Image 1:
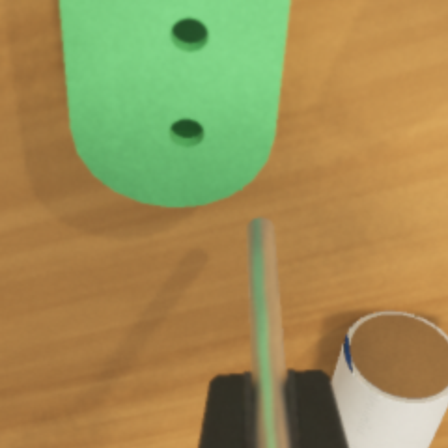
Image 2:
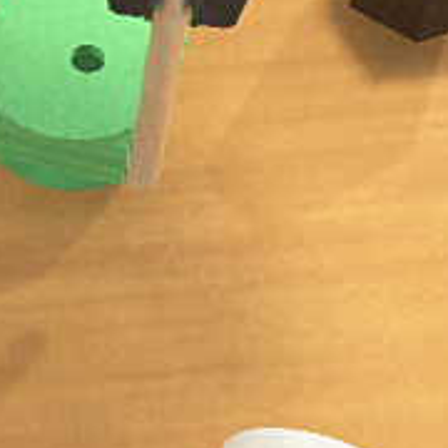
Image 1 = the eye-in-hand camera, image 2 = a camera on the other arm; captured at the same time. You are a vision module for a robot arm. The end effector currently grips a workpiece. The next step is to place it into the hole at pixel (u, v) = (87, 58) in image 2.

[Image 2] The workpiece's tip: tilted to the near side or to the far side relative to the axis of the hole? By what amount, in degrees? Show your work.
If it were straight, the workpiece would be seen about 32° from end-on
It's seen about 39° from end-on
Its back end leans 39 - 32 = 7° to the far side, so its tip points to the near side
Answer: near side, 7 degrees

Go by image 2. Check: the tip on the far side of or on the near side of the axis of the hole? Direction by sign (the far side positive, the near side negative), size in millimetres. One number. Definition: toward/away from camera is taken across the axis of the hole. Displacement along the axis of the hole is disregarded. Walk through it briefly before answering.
Image 2: tip at (141, 178), hole at (87, 58)
Image 1: tip at (260, 229), hole at (186, 133)
Let g be the gap along the axis, d the offset away from image 2's camera, and s the offset to the right in image 2
s ≈ 9.0 mm
In image 2 it looks -14.2 mm out along the axis: 0.58 g + 0.81 d - 0.03 s = -14.2
In image 1 it looks 13.2 mm out along the axis: 0.6 g - 0.79 d - 0.1 s = 13.2
Solving: g = 0.4 mm, d = -17.5 mm
Answer: -17.5
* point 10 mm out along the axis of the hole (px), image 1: (184, 182)
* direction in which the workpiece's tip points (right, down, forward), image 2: [-0.05, 0.59, 0.80]
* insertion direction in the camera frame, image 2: [-0.02, 0.49, 0.87]
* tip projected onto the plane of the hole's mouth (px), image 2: (141, 179)
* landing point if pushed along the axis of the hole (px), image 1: (260, 227)

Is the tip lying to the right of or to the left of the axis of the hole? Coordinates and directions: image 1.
right

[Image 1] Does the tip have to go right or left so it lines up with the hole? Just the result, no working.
left
